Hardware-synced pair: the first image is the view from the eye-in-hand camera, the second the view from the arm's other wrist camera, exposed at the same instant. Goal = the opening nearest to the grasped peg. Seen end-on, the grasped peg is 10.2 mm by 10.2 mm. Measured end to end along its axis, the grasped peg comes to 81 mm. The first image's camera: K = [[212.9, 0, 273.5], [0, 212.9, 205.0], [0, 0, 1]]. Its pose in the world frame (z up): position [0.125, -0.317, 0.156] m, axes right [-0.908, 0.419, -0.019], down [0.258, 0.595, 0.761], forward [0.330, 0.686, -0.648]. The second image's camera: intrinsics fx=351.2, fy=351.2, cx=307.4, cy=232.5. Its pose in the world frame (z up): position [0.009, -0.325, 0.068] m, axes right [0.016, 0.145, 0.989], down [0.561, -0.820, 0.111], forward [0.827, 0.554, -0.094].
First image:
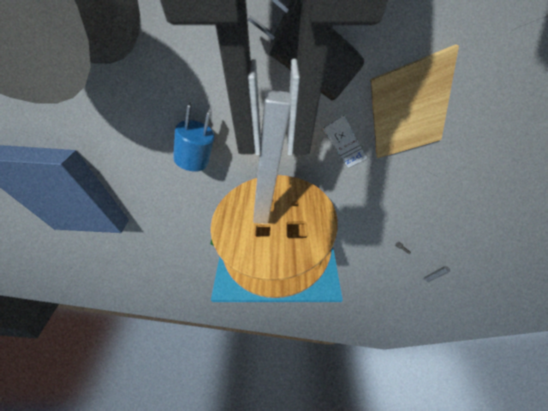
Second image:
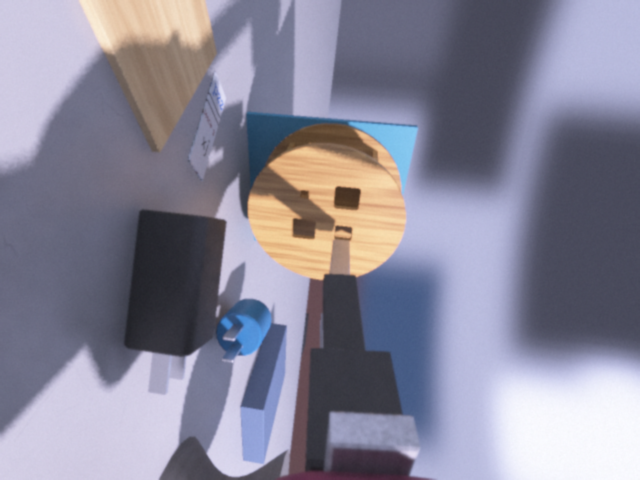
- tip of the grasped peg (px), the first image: [260, 217]
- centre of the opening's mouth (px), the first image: [263, 230]
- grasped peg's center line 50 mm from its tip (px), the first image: [269, 159]
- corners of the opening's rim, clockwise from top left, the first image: [256, 224], [270, 223], [270, 236], [255, 236]
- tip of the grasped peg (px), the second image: [340, 247]
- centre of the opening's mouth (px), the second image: [342, 233]
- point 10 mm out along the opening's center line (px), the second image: [341, 242]
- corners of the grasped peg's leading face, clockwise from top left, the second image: [332, 239], [350, 240], [348, 256], [331, 254]
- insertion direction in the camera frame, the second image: [0.14, -0.56, 0.81]
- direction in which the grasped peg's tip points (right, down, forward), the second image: [0.11, -0.40, 0.91]
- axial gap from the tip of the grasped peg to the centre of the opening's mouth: 14.9 mm
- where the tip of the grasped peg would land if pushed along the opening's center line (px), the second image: [342, 233]
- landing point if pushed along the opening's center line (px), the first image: [263, 229]
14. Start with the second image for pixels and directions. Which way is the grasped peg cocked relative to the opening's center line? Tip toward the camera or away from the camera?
away
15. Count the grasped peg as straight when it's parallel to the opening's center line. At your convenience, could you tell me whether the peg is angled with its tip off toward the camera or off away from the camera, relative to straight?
Away
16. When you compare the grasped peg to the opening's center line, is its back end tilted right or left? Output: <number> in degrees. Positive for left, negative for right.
-1
